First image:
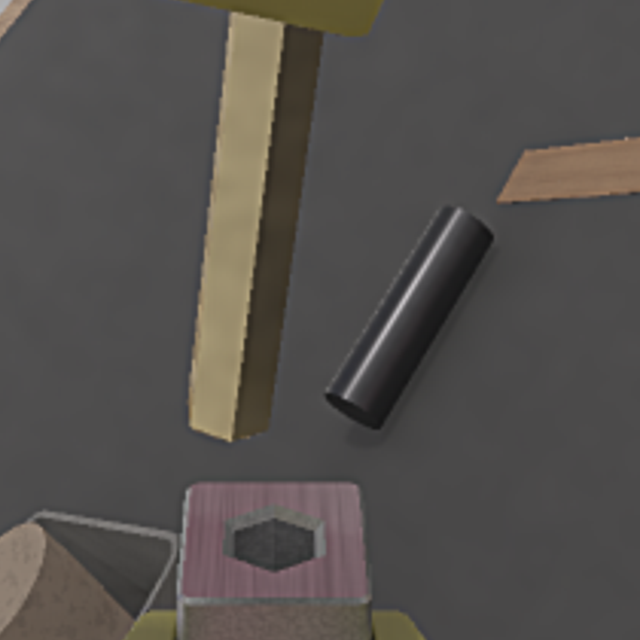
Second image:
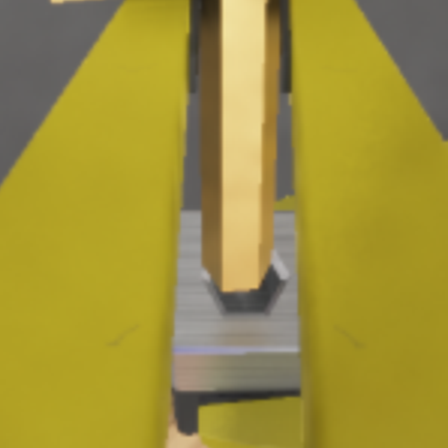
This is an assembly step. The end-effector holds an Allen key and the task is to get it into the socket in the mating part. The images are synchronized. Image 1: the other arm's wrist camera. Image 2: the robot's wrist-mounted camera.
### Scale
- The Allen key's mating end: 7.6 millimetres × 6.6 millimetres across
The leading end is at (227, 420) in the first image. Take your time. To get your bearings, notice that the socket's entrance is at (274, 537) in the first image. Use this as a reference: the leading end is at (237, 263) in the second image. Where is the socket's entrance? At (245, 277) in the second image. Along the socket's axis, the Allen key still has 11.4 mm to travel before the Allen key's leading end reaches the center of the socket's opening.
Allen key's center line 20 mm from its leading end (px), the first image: (253, 207)
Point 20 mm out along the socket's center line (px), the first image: (274, 334)
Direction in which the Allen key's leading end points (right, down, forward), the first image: [-0.12, 0.89, 0.43]
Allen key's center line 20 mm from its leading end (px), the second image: (238, 145)
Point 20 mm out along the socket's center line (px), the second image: (241, 187)
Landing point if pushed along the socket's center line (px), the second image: (239, 312)
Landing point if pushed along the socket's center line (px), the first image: (229, 532)
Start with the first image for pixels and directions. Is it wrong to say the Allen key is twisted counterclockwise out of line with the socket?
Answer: No
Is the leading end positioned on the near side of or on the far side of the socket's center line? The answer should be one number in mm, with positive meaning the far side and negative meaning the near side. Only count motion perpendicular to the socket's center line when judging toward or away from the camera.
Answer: 1
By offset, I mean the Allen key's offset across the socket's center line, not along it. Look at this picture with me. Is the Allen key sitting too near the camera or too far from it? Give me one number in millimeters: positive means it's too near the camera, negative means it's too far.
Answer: -1 mm
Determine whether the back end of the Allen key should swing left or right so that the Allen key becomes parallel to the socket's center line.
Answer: Left
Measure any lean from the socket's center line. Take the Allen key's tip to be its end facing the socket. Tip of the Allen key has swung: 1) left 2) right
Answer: 1
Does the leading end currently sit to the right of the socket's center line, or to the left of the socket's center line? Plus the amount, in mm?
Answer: Left, 4 mm
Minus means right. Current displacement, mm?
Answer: 4 mm
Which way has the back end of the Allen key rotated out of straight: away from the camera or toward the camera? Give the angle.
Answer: Toward the camera, 2°
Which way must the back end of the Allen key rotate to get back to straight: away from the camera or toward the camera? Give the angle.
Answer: Away from the camera, 2°
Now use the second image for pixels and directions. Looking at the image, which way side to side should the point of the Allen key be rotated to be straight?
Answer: Right
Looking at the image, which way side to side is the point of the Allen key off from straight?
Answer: Left
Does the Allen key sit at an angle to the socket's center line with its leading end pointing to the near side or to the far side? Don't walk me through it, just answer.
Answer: Near side
